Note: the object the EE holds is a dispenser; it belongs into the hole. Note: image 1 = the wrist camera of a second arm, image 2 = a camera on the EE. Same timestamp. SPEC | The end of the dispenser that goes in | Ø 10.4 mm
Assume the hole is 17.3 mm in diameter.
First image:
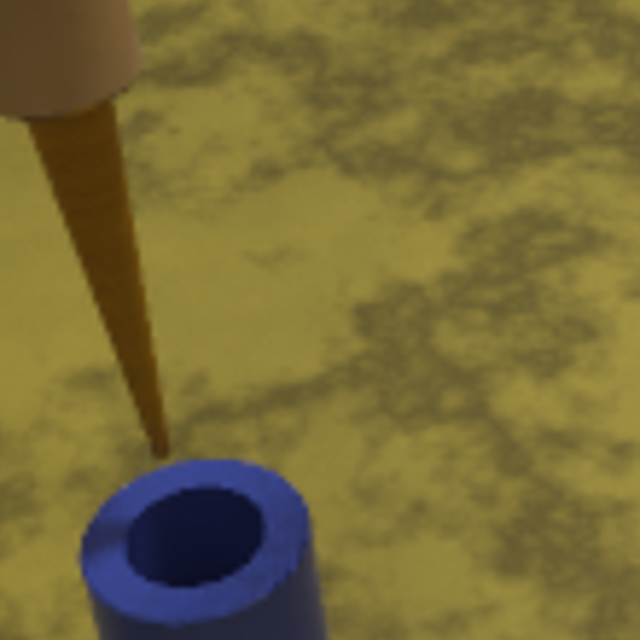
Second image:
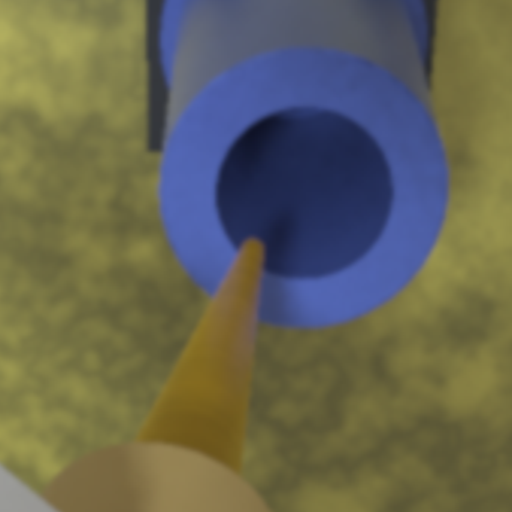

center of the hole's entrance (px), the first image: (195, 535)
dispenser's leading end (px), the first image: (162, 454)
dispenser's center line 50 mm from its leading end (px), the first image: (62, 83)
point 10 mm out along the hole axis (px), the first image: (182, 474)
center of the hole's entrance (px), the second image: (304, 195)
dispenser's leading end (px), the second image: (252, 249)
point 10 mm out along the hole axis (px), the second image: (306, 234)
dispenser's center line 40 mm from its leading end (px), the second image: (182, 475)
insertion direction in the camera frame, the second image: [0.00, -0.56, 0.83]
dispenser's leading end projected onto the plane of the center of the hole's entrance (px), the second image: (252, 211)
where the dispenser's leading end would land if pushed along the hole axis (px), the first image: (174, 512)
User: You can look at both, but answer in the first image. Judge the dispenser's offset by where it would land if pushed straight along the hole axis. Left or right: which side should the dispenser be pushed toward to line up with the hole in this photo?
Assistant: right
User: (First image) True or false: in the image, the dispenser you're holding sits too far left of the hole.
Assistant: True
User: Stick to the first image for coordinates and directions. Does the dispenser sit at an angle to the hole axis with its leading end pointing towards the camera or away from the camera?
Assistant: towards
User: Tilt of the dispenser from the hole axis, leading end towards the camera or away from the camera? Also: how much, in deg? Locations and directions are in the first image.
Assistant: towards, 7.6°
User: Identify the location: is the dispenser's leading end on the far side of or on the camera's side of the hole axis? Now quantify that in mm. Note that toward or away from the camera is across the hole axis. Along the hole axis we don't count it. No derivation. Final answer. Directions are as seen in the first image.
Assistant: far side, 4.9 mm
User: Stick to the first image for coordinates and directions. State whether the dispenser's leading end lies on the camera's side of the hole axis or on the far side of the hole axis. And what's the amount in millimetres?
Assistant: far side, 4.9 mm
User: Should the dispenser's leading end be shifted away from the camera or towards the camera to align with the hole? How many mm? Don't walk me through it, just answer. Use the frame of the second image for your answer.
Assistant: towards, 1.4 mm
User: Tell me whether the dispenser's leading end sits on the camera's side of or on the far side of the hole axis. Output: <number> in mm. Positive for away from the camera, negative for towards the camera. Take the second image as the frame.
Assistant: 1.4
